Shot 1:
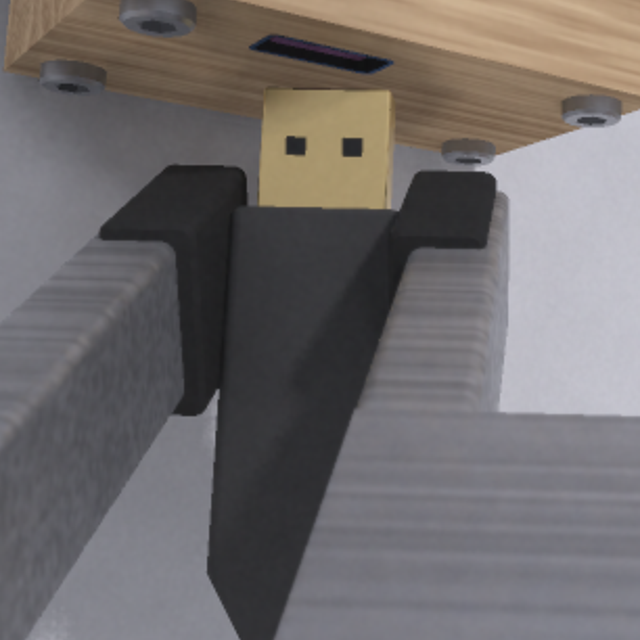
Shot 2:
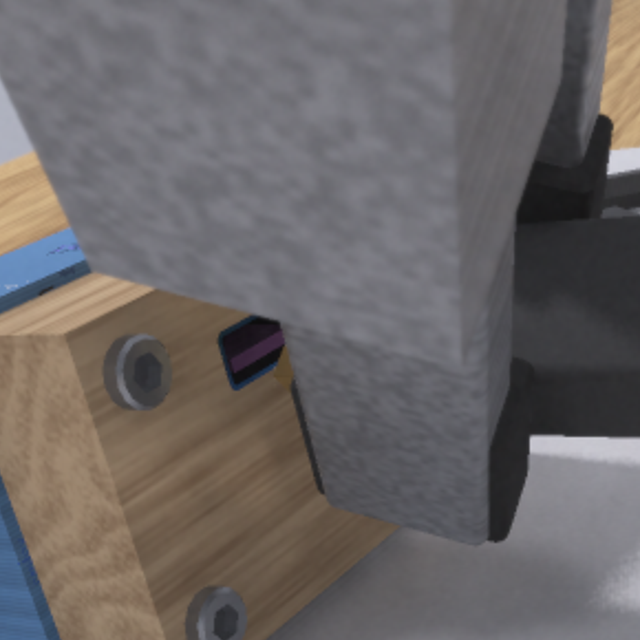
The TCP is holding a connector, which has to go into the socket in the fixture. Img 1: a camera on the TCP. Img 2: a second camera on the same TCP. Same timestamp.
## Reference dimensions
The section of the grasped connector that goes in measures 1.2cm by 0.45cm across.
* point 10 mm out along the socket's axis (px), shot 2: [352, 337]
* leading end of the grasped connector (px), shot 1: [331, 94]
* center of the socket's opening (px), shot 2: [268, 338]
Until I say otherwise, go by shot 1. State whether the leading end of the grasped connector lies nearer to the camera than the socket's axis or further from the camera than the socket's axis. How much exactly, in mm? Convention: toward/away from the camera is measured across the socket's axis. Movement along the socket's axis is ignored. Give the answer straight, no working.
1 mm further
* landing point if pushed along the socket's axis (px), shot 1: [333, 57]
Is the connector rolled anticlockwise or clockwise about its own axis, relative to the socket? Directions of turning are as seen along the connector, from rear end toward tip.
anticlockwise
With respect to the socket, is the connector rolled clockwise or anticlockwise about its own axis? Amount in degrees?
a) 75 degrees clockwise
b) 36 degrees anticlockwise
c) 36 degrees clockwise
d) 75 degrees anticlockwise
b
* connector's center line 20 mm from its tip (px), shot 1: [319, 302]
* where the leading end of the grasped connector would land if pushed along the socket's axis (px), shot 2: [275, 335]
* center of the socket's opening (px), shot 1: [322, 55]
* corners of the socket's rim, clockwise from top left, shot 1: [252, 48], [273, 35], [391, 61], [367, 73]
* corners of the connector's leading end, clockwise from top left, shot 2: [313, 267], [339, 295], [297, 401], [270, 376]
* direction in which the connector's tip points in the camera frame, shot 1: [0.03, -0.98, 0.18]
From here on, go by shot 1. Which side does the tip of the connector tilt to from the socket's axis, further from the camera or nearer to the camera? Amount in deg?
0 degrees
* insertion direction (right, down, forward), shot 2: [-0.85, -0.04, 0.53]
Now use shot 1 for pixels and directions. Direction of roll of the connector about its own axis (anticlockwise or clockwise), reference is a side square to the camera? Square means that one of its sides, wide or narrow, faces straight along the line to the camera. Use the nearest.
anticlockwise
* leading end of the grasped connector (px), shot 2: [305, 334]
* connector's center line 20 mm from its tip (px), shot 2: [486, 330]
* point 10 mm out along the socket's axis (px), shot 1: [316, 157]
